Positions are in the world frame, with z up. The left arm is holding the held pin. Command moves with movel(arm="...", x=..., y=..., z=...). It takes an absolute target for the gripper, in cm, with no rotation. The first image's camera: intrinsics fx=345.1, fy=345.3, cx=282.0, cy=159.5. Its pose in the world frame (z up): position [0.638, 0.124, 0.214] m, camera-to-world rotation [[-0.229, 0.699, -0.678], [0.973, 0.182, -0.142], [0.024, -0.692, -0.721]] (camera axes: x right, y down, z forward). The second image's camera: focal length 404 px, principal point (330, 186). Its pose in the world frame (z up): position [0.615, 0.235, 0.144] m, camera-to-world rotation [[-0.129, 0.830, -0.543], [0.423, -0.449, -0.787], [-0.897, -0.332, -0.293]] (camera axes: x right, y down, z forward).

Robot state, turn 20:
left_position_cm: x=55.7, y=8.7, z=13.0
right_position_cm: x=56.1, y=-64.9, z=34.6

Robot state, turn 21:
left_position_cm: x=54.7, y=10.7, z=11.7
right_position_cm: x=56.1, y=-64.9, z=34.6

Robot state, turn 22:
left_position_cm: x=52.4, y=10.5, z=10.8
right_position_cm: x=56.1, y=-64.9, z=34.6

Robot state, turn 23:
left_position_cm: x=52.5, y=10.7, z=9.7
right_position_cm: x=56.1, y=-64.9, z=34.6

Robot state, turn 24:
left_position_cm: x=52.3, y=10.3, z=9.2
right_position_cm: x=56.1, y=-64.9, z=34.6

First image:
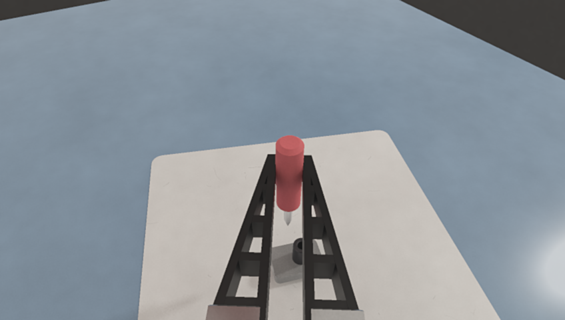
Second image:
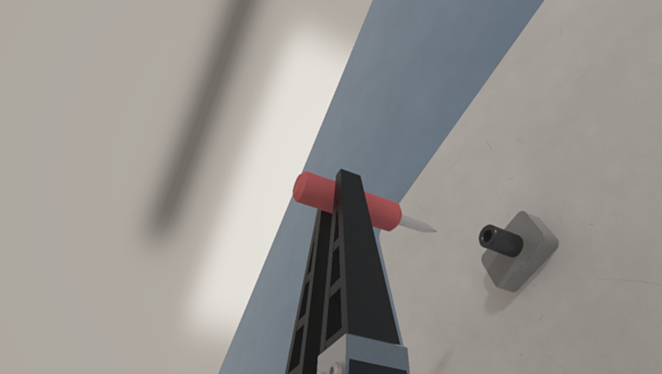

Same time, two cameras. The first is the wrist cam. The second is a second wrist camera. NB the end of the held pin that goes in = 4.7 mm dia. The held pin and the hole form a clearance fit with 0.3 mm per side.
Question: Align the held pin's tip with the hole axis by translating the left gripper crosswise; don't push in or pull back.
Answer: movel(arm="left", x=52.2, y=11.2, z=9.2)

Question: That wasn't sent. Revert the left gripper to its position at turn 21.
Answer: movel(arm="left", x=54.7, y=10.7, z=11.7)
